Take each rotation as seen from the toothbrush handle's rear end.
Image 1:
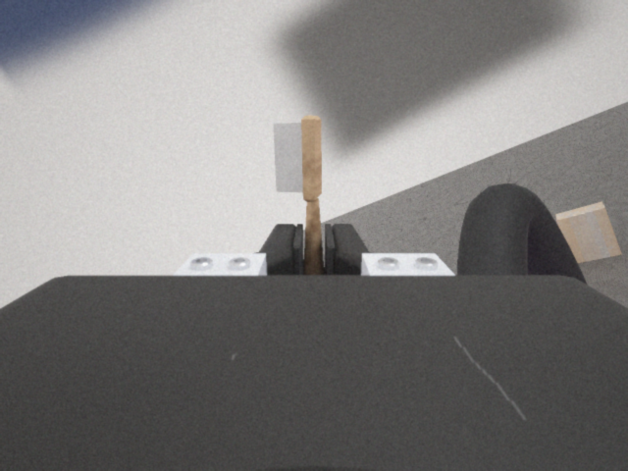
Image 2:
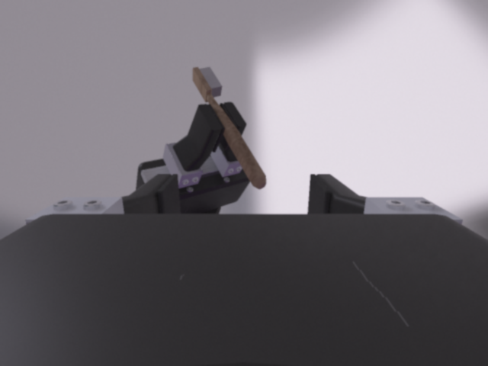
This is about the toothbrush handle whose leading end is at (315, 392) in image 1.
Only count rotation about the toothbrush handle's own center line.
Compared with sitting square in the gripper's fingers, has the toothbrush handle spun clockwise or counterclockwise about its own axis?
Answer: clockwise
